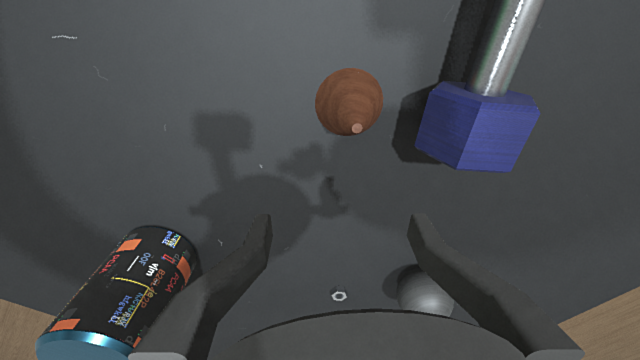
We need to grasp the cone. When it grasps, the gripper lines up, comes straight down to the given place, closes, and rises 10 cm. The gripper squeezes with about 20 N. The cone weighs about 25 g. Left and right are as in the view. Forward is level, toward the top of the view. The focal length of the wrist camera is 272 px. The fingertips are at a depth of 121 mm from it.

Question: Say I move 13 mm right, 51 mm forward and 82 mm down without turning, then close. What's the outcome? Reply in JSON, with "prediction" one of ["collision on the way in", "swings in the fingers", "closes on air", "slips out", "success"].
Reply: {"prediction": "closes on air"}

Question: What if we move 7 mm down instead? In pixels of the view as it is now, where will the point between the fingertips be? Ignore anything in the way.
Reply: (339, 215)

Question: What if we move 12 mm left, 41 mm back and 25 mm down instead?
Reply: (314, 250)

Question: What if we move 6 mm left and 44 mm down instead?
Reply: (325, 175)

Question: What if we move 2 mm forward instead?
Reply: (340, 223)
